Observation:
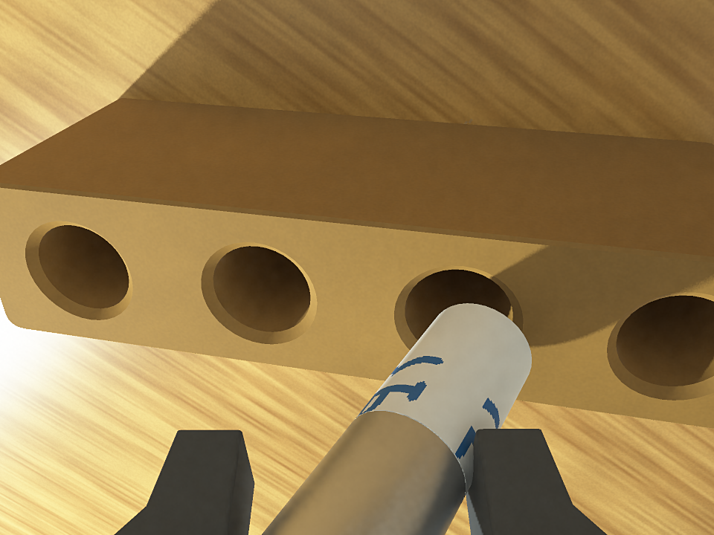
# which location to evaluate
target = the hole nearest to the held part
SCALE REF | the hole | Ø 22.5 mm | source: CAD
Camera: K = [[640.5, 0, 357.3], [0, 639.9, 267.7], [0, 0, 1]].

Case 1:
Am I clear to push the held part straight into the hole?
No. Tilt the held part's back end 18° to the right, pivoting on its tip. Move the held part 5 mm to the left and 2 mm toward the viewer. Then slide it straight in.
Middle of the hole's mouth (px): [457, 320]
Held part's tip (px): [480, 348]
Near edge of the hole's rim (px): [461, 274]
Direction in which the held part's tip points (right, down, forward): [0.50, -0.45, 0.74]
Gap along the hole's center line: 6 mm
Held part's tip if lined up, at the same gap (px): [455, 339]
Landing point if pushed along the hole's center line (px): [481, 329]
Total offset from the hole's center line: 5 mm
